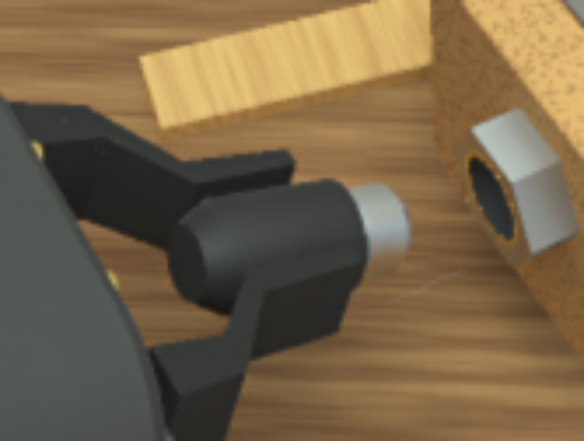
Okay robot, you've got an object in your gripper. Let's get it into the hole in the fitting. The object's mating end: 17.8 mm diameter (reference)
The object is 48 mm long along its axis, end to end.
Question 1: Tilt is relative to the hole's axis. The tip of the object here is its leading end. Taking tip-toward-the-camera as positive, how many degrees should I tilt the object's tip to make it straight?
18 degrees
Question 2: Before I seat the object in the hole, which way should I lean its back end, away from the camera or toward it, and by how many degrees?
Away from the camera, by 18 degrees.
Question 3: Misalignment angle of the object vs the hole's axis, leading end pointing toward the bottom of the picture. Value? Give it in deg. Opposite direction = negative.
11
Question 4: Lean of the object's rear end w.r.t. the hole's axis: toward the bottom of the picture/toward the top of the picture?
up
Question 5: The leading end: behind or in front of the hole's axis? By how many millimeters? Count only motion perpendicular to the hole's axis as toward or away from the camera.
Unclear from this view: probably between 6 mm in front and 4 mm behind. I'd look again from closer, or from another side.
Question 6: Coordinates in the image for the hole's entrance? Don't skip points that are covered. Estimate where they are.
(491, 198)
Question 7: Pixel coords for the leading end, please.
(393, 225)
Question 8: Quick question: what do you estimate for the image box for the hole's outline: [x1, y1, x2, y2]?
[468, 156, 514, 240]
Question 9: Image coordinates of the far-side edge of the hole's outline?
(478, 204)
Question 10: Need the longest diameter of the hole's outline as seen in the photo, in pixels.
92 px
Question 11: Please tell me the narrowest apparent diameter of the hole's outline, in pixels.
28 px
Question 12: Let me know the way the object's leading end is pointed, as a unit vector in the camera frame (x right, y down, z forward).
[0.86, -0.08, 0.50]
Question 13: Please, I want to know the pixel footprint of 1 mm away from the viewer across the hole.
1.5
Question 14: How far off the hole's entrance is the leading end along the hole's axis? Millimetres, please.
22 mm
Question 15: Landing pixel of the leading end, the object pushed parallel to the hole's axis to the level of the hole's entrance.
(491, 182)
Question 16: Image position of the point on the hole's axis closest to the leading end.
(394, 241)
